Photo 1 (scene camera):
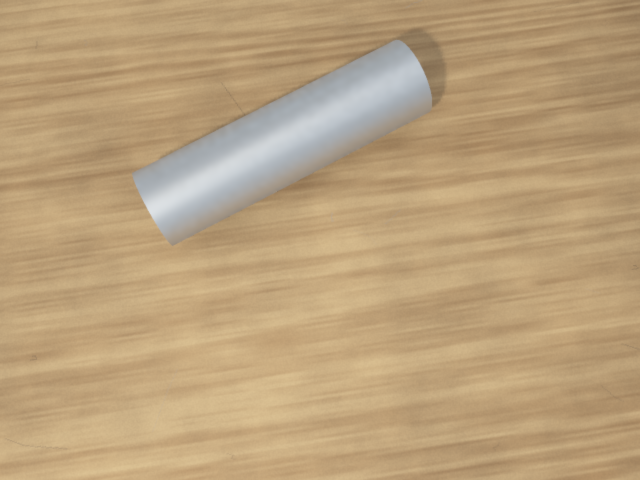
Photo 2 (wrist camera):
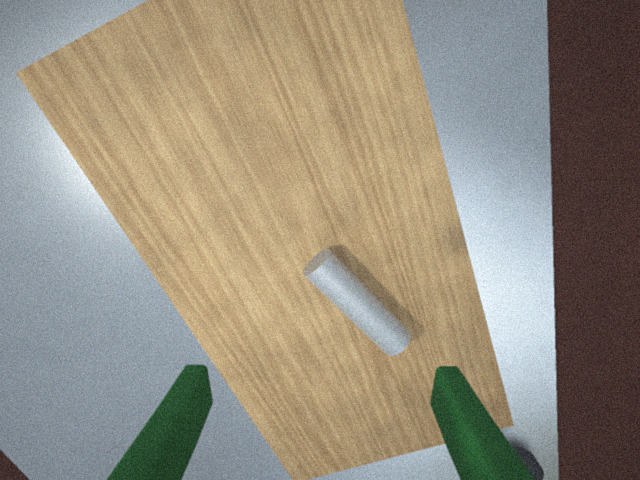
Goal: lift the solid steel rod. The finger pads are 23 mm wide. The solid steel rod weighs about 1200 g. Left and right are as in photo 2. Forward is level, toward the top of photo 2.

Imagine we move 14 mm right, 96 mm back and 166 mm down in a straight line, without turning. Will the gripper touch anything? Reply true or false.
false
